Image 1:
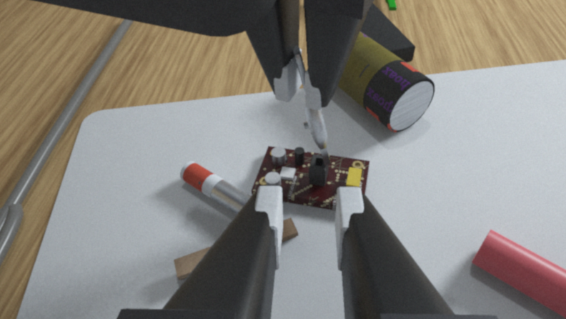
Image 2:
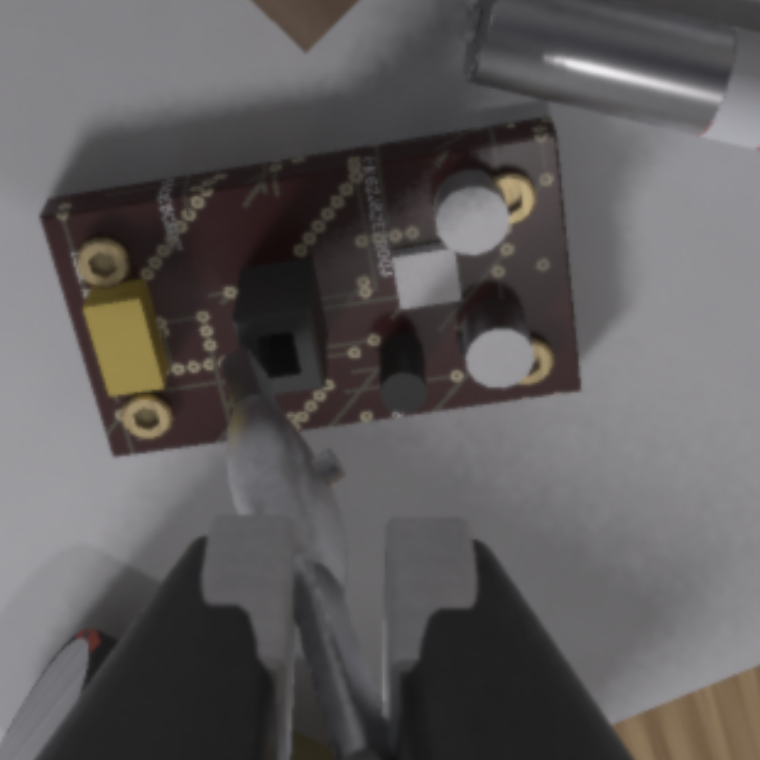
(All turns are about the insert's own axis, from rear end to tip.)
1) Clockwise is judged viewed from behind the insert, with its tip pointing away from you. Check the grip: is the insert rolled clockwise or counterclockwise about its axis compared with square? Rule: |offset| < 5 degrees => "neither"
counterclockwise

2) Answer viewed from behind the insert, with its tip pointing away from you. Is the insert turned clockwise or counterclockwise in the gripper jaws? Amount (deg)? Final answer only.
counterclockwise, 31 degrees

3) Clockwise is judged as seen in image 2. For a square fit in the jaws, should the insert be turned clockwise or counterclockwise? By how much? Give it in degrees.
clockwise, 31 degrees

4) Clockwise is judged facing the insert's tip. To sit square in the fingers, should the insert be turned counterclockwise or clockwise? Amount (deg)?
counterclockwise, 31 degrees
